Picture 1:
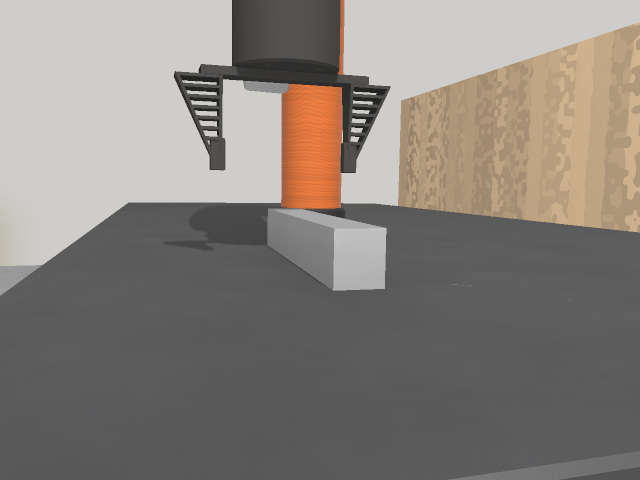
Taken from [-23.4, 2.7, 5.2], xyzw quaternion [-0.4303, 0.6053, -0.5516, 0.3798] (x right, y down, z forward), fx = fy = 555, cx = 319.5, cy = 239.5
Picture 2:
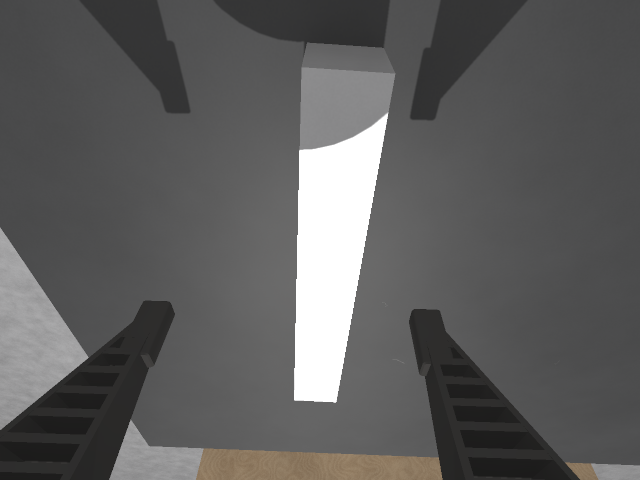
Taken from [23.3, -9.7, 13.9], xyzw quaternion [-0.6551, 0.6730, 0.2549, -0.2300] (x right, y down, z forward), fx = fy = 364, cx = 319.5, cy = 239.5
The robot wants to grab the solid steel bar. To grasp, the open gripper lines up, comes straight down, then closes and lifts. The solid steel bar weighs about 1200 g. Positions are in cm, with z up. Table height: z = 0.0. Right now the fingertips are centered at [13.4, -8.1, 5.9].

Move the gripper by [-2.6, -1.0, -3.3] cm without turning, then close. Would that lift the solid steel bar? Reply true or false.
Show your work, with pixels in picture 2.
Open fingertips: [234, 288] and [412, 293]
Their height above the table: 2.6 cm
Way in: clear.
The fingers overlap it by 0.4 cm from their tips.
Width at the pads: 2.6 cm
Once gripped, the pads press on it head-on.
Weight: about 1200 g
Center of mass: [325, 275], 0.1 cm horizontally from the middle of where it's gripped
The pads can hold that.
Answer: true
